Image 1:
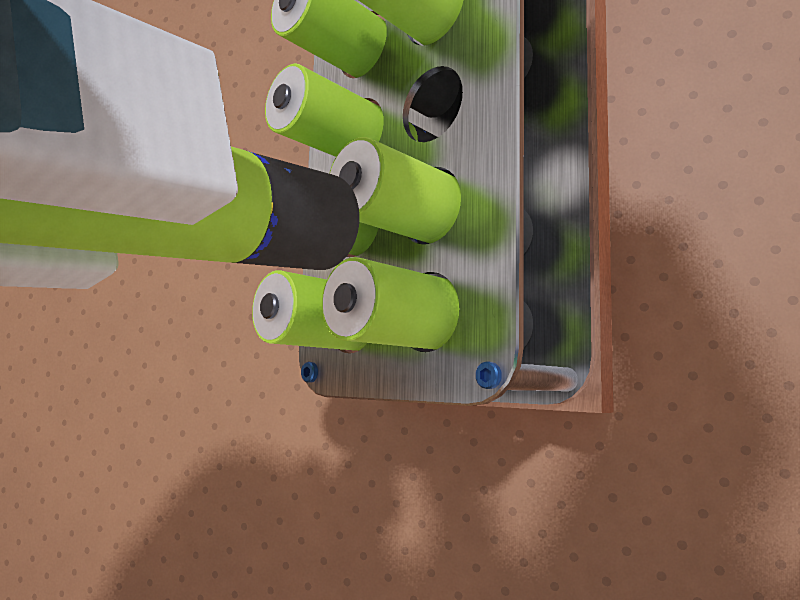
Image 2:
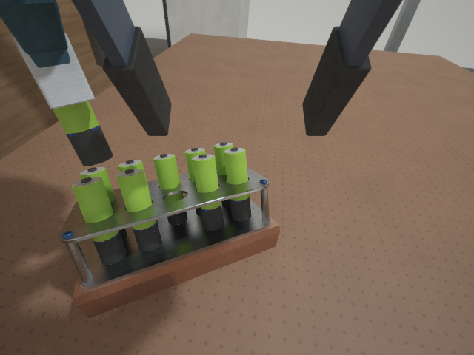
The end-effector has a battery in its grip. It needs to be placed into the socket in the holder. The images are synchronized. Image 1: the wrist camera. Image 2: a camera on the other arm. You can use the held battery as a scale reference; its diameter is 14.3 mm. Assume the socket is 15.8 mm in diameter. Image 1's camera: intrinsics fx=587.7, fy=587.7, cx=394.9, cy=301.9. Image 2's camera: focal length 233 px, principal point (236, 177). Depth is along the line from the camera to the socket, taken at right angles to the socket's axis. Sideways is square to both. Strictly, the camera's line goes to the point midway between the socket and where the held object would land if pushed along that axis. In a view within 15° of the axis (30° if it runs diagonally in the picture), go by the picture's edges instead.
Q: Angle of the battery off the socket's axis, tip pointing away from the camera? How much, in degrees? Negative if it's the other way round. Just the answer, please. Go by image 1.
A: +8
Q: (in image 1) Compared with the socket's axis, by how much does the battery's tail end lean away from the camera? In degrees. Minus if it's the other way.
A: -8
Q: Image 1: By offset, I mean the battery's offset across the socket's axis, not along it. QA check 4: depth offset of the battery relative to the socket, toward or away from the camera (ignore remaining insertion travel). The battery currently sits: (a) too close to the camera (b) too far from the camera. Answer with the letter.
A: a
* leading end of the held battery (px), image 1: (325, 222)
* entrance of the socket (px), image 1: (431, 104)
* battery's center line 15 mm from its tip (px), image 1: (243, 208)
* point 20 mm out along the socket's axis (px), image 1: (361, 63)
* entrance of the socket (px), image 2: (175, 195)
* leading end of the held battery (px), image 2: (98, 160)
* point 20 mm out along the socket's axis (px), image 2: (168, 165)
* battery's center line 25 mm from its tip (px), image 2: (73, 110)
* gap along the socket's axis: 32 mm
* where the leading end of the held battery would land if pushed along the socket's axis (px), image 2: (116, 215)
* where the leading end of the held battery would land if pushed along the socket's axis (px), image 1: (454, 259)
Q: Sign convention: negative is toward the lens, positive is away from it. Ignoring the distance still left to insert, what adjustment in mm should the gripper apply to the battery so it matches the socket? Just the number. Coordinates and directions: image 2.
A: 5
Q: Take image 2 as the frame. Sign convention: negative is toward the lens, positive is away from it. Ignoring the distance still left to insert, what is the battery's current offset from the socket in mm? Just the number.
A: -5
